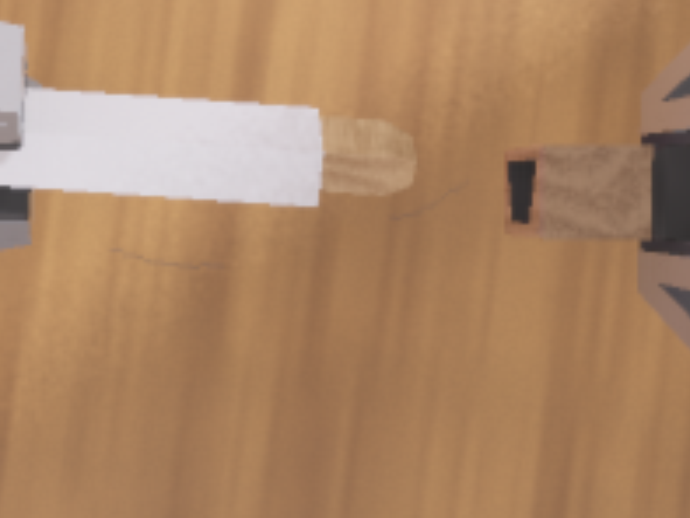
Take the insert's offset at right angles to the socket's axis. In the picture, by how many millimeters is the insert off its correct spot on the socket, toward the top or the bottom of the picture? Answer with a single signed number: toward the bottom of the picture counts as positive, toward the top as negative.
-2.8 mm

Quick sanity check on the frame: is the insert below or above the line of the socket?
Above

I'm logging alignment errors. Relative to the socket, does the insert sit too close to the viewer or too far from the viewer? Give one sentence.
It sits too far from the viewer.

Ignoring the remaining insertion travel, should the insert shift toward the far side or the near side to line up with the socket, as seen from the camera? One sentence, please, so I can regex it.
It should shift toward the near side.

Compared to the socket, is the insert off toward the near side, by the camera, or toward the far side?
Toward the far side, 5.9 mm.

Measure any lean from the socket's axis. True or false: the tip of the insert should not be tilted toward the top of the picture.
False
